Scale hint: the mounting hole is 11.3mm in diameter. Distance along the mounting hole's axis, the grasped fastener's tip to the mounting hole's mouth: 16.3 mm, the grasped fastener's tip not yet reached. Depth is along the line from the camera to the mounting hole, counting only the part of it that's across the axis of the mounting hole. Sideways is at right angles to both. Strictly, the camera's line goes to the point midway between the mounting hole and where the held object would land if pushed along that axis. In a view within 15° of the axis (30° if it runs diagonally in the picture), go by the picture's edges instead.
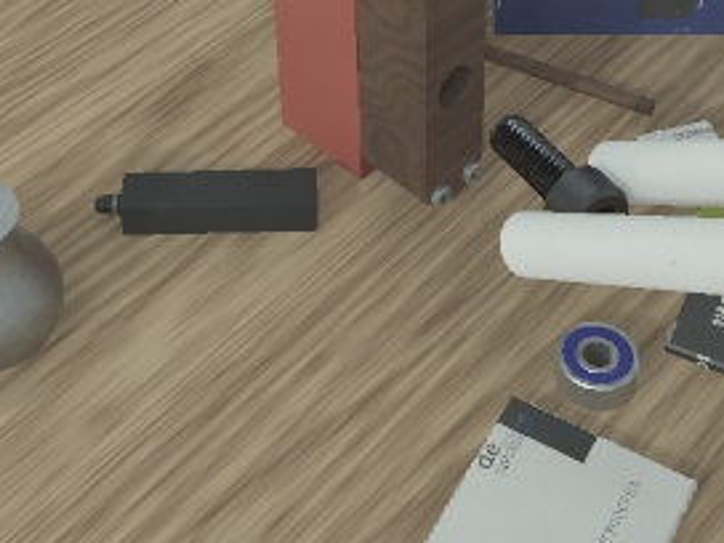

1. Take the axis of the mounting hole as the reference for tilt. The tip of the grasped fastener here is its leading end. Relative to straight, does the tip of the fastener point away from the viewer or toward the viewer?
away
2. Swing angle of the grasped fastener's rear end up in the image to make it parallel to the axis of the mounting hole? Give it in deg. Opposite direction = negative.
9
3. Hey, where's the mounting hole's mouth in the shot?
(455, 86)
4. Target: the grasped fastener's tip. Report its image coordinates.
(507, 132)
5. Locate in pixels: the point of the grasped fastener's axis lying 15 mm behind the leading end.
(547, 170)
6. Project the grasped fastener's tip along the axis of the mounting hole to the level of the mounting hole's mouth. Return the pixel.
(451, 95)
